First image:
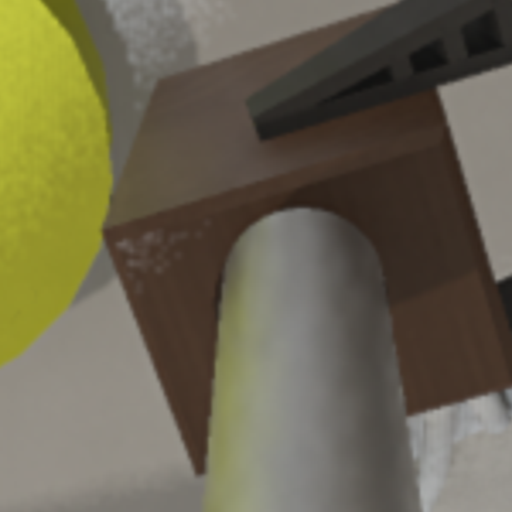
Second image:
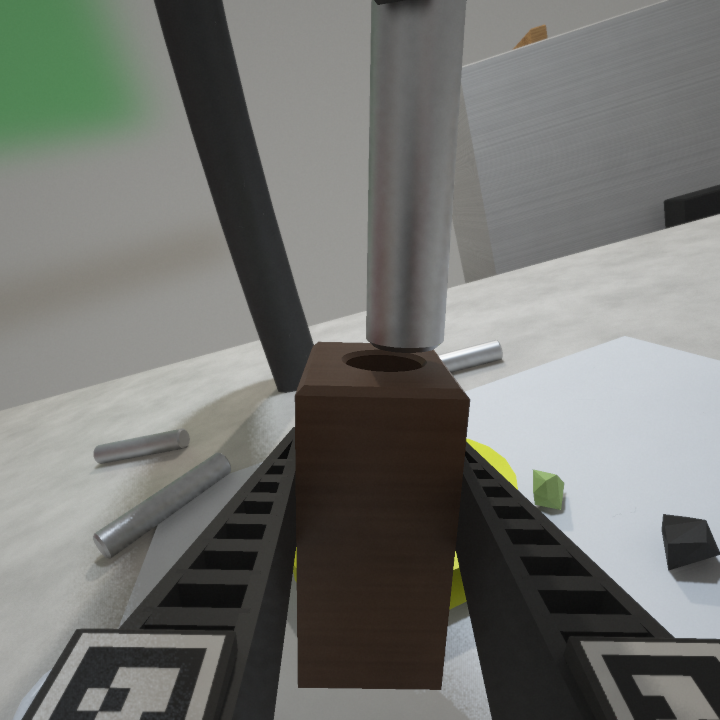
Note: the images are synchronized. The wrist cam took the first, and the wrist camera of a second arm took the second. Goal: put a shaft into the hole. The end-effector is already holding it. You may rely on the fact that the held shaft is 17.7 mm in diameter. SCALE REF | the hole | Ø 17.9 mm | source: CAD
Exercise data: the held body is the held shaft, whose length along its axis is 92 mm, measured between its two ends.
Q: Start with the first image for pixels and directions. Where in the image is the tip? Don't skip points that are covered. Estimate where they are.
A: (302, 279)
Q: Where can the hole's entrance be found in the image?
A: (300, 304)
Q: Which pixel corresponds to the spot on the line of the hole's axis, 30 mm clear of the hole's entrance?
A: (299, 420)
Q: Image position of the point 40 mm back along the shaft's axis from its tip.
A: (309, 448)
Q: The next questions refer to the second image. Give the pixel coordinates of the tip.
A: (404, 344)
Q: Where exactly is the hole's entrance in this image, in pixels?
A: (383, 359)
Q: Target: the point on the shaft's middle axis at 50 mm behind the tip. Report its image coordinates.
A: (414, 99)
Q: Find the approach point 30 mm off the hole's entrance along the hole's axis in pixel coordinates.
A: (389, 226)
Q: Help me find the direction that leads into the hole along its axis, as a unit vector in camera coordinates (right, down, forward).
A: [-0.03, 0.96, 0.27]
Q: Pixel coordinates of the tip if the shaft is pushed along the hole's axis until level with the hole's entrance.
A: (403, 362)
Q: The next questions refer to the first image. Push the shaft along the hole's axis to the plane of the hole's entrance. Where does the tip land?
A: (302, 266)
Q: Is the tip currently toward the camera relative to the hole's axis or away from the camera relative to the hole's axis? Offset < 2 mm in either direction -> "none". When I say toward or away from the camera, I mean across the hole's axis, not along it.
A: toward
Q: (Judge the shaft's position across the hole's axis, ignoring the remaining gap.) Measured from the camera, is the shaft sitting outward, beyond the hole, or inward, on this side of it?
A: Inward
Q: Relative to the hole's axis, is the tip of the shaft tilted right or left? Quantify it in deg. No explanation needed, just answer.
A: left, 1 degree
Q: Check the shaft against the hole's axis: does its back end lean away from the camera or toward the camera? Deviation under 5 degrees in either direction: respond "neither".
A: neither
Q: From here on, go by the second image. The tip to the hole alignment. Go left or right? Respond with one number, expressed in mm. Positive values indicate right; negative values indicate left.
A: -4.5
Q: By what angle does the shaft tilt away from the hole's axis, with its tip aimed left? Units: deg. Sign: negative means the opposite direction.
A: -1
